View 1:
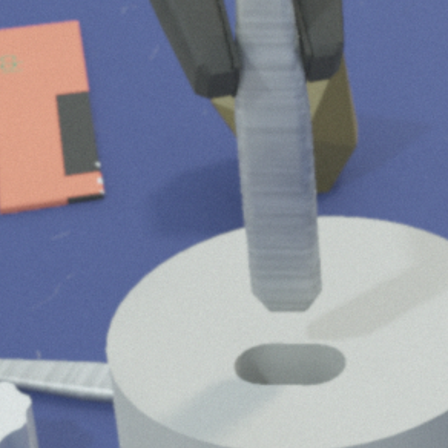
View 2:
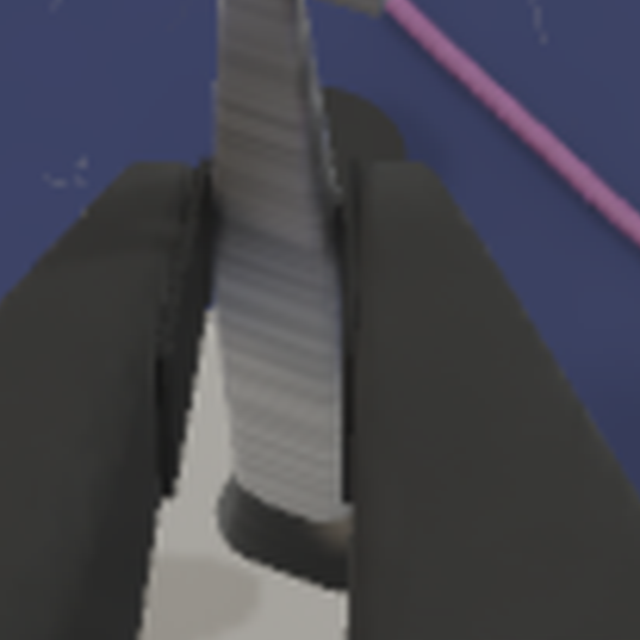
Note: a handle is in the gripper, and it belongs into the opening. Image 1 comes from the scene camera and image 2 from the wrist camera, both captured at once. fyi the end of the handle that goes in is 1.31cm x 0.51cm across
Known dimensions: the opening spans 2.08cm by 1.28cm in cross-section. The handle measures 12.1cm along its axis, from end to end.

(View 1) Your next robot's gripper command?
It's lined up and straight, so guide it straight in.

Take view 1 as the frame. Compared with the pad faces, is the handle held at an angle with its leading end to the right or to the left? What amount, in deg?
0°

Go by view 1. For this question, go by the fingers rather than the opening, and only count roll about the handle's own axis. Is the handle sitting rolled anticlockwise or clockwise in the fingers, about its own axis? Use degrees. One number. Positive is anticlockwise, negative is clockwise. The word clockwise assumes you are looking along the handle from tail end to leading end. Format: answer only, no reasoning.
-22

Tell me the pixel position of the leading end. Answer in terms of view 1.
(288, 307)

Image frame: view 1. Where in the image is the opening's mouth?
(290, 363)

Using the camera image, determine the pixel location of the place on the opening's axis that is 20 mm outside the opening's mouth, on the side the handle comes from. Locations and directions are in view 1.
(282, 273)

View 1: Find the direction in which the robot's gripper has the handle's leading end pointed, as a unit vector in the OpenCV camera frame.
[0.00, 0.89, 0.46]

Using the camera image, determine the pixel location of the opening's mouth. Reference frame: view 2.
(310, 524)

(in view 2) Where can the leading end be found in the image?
(298, 500)

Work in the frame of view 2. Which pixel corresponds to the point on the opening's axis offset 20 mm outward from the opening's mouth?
(305, 435)

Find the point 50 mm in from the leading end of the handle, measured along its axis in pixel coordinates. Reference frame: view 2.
(278, 230)

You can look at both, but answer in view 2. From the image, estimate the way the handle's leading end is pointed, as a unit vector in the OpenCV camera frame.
[0.00, 0.60, 0.80]

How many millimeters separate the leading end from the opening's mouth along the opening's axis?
11 mm

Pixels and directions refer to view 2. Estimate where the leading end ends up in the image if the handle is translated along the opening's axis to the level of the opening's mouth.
(301, 545)

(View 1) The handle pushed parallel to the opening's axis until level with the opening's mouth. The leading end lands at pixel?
(291, 355)

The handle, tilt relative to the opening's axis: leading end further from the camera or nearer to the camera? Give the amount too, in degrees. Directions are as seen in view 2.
0°
